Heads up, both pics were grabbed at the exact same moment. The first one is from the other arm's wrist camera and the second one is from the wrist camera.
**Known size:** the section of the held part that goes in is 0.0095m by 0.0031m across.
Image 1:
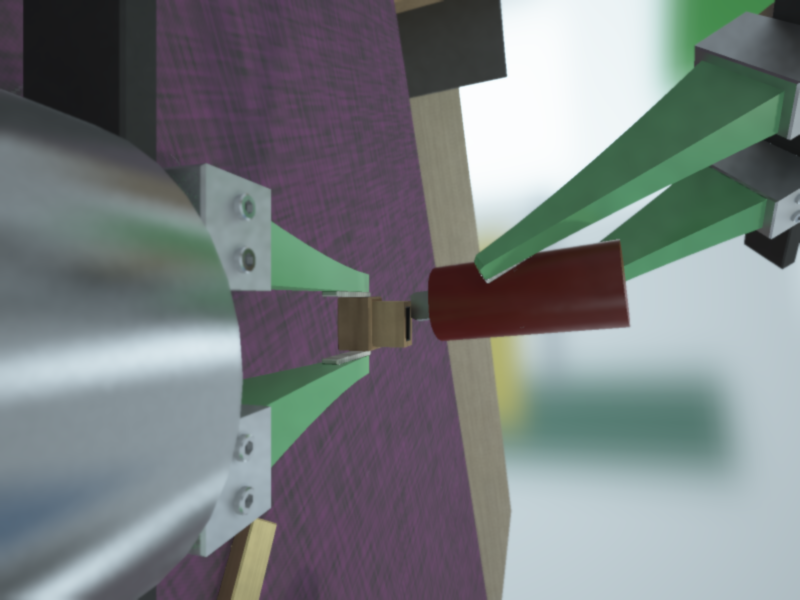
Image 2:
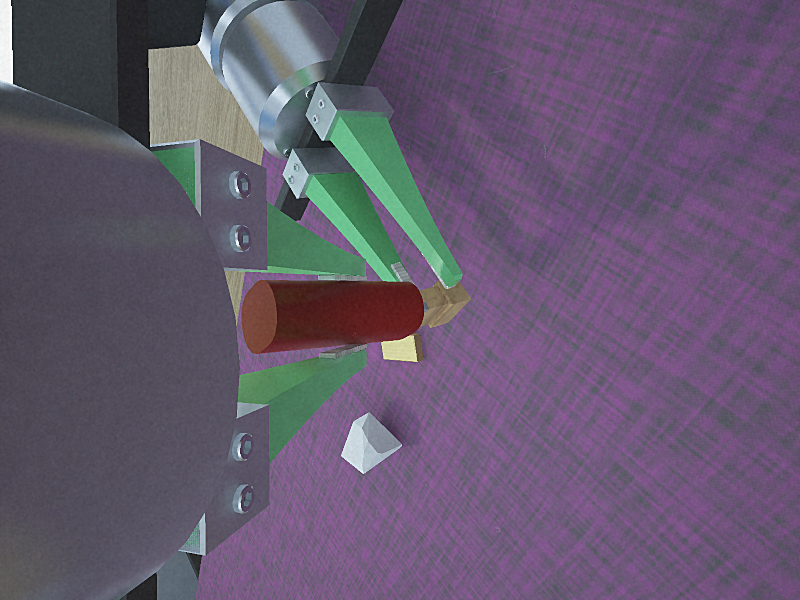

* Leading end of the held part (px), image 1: (412, 307)
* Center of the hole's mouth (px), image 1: (408, 323)
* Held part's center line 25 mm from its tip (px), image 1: (482, 299)
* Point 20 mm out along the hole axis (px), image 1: (466, 324)
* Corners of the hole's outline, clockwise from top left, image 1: (405, 308), (409, 307), (410, 338), (406, 340)
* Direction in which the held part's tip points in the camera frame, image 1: [-0.88, 0.11, 0.46]
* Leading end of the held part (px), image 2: (421, 310)
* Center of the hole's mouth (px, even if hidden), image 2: (412, 311)
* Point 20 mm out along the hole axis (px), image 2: (373, 322)
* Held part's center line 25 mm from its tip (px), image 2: (370, 312)
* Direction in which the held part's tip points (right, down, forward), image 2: [0.76, -0.02, 0.65]
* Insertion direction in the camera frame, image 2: [0.75, -0.20, 0.63]
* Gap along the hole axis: 1 mm
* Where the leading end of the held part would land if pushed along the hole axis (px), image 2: (422, 309)
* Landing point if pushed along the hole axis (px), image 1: (410, 307)
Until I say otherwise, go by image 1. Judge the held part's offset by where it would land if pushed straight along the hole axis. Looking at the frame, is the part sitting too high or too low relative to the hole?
Too high
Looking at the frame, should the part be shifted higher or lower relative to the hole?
Lower
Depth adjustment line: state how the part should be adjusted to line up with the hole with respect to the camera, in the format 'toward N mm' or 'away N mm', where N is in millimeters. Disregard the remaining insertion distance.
toward 3 mm
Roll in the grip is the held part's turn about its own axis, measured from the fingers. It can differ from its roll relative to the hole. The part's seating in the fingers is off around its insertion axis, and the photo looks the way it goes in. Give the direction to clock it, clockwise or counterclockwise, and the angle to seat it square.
clockwise, 24.2°
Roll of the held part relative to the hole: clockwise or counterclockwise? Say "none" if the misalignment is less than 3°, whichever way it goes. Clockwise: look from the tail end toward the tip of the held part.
Clockwise
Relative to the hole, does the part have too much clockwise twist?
Yes.
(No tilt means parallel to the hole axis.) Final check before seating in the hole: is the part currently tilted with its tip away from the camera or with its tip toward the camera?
It is tilted with its tip 8.4° away from the camera.
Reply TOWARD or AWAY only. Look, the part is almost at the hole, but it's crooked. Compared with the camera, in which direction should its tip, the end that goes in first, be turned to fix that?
TOWARD
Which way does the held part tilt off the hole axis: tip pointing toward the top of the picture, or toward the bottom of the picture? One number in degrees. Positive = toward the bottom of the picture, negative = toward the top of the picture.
6.0
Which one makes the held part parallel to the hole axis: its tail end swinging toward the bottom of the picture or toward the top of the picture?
Down
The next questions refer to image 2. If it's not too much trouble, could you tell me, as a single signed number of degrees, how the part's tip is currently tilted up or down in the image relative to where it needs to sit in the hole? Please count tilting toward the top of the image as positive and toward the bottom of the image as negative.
-9.9°
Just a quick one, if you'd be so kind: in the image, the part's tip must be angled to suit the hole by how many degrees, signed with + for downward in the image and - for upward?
-9.9°
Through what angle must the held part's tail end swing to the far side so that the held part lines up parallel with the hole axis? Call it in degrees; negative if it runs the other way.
2.9
